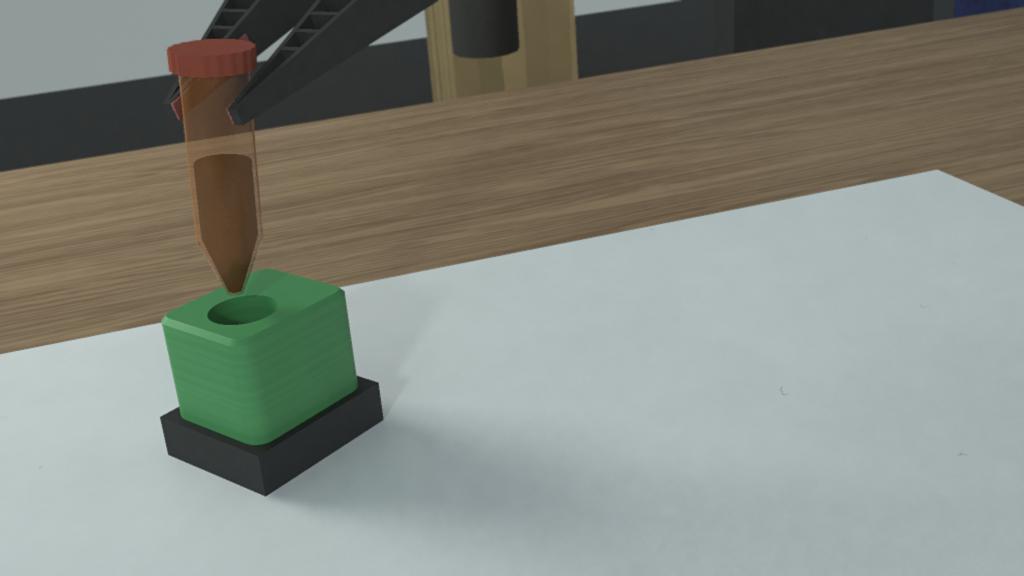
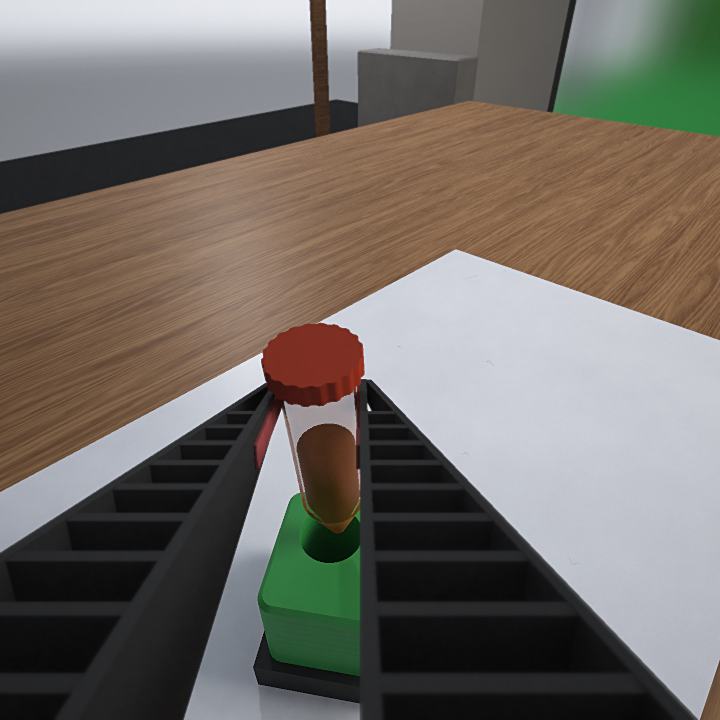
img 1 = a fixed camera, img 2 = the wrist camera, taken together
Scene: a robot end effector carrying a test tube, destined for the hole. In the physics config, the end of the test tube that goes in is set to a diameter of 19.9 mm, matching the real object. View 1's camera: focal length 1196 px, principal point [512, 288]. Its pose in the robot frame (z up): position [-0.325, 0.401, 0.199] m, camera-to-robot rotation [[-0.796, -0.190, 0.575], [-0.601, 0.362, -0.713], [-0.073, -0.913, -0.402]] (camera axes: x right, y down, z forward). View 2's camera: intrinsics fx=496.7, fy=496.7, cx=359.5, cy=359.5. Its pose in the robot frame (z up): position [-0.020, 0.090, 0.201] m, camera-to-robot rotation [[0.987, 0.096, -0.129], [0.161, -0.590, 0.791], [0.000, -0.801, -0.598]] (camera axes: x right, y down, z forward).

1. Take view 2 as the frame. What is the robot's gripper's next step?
Swing the test tube's tail end 3 degrees right and 3 degrees away from the camera, pivoting on its tip. Shift the test tube 2.5 mm left and 1.0 mm away from the camera. Then guide it straight in.

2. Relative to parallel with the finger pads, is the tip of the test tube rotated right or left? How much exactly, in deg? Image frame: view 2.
Right, 3 degrees
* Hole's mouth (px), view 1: [243, 309]
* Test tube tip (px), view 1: [235, 292]
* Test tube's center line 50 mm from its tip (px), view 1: [220, 135]
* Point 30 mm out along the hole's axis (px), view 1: [226, 219]
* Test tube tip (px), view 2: [338, 526]
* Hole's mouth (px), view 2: [331, 533]
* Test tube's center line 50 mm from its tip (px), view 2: [323, 426]
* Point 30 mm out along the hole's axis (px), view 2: [327, 476]
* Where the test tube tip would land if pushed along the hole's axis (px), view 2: [338, 535]
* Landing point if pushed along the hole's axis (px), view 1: [238, 307]
